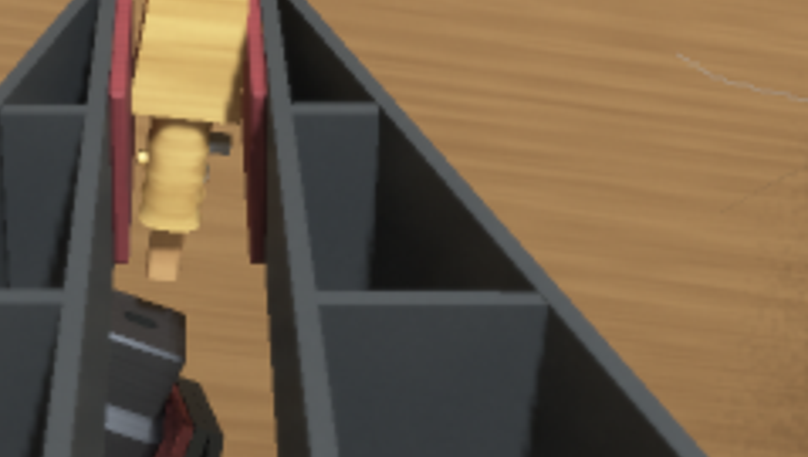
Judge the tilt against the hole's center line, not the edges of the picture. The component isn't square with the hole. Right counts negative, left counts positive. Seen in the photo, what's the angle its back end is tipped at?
16°
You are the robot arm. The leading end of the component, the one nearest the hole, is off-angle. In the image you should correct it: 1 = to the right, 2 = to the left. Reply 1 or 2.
2
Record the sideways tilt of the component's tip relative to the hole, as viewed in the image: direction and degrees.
Right, 16°
